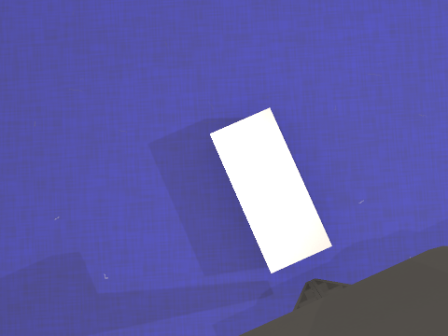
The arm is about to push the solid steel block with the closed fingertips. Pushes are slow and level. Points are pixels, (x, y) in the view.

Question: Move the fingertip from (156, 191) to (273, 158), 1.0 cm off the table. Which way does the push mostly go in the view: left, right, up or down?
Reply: right

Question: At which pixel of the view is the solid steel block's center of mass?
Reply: (270, 190)

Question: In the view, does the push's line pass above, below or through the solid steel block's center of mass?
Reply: Above it

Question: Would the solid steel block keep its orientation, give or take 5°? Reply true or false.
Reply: false
